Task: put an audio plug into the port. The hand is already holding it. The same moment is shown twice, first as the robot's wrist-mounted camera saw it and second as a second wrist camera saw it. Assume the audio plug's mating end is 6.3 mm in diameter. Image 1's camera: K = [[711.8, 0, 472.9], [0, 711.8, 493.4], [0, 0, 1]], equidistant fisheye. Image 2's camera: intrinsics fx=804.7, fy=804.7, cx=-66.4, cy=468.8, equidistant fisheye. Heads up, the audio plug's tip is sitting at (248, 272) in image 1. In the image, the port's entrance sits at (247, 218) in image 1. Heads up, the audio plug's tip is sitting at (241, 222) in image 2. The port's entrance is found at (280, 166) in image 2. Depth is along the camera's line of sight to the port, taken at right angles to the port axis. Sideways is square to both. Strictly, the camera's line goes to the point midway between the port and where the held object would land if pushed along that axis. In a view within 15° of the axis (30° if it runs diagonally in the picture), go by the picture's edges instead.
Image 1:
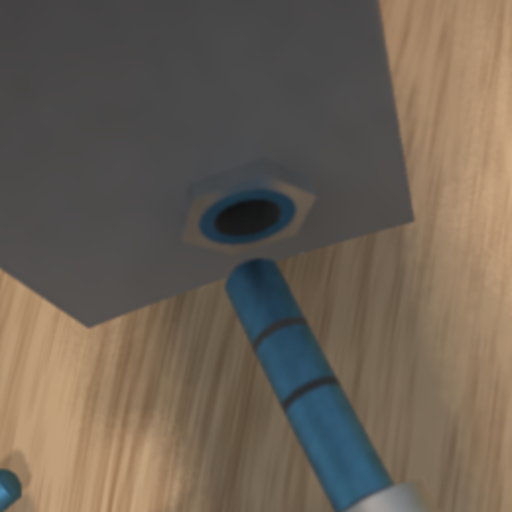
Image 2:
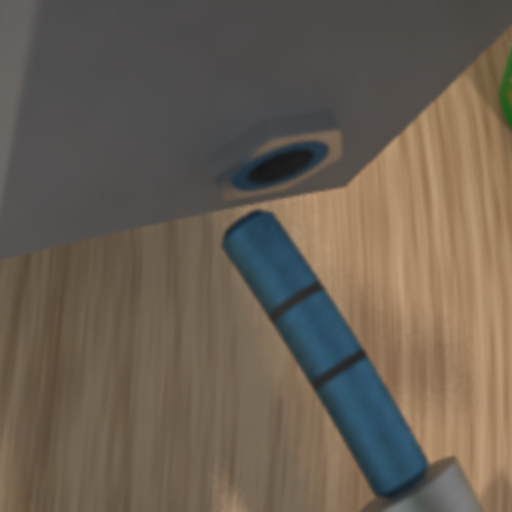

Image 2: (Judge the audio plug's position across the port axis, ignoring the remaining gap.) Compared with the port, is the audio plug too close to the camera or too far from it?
Too far
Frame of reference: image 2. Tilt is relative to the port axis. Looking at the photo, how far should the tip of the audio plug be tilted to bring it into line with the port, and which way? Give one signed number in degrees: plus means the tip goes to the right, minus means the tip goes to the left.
14°
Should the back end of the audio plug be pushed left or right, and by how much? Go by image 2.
Left, 14°
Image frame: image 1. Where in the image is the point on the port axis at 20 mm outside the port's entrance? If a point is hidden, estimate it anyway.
(284, 400)
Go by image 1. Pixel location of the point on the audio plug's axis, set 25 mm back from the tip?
(347, 466)
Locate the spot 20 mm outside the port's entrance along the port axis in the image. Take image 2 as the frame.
(359, 371)
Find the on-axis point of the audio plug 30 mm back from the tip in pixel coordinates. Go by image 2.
(406, 487)
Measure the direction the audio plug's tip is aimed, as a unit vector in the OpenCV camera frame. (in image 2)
[-0.49, -0.86, 0.16]
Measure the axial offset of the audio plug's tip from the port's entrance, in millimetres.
2.3 mm
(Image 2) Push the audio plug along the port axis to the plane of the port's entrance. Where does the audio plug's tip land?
(233, 201)
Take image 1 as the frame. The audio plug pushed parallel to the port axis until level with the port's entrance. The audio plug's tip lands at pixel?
(245, 254)
